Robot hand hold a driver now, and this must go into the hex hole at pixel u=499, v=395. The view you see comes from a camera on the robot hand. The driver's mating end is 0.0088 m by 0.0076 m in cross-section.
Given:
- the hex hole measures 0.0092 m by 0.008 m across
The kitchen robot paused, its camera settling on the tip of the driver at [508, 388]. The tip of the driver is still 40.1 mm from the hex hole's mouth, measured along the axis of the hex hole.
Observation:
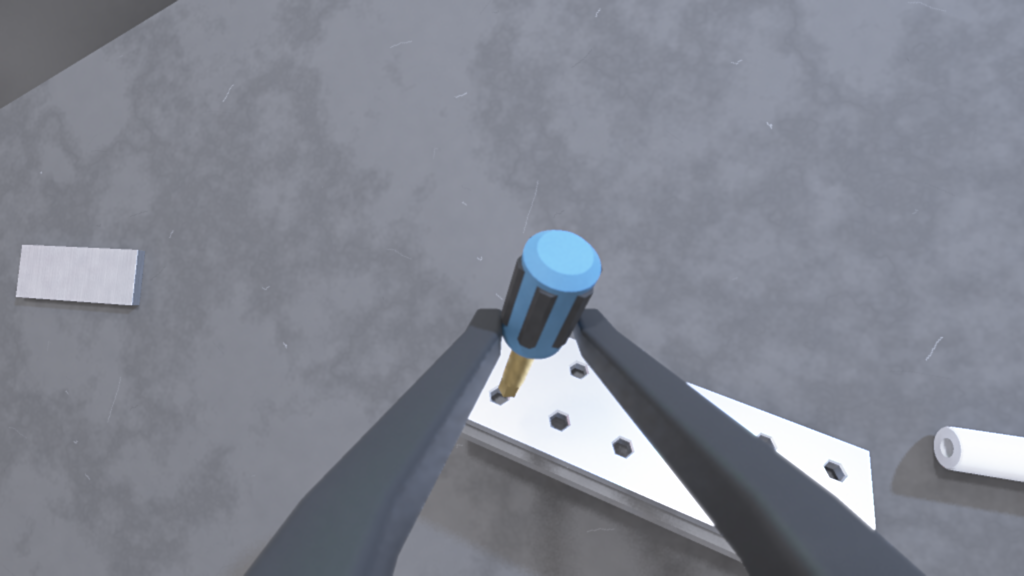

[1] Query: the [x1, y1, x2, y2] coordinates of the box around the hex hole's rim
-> [490, 387, 508, 403]

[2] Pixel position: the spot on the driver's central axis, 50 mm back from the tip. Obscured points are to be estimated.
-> [538, 318]

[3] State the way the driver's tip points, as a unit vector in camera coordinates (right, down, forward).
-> [-0.19, 0.60, 0.78]

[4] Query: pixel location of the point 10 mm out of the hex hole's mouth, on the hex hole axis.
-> [500, 384]

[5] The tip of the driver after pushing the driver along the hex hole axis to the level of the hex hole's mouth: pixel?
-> [503, 431]

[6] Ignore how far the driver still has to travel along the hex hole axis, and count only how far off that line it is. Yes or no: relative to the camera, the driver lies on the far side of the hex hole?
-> No

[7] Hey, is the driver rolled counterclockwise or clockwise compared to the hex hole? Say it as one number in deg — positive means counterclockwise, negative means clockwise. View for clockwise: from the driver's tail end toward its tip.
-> 23

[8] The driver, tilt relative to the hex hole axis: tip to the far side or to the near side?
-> Far side

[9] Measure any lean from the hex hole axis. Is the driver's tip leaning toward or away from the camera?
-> It's leaning away from the camera.
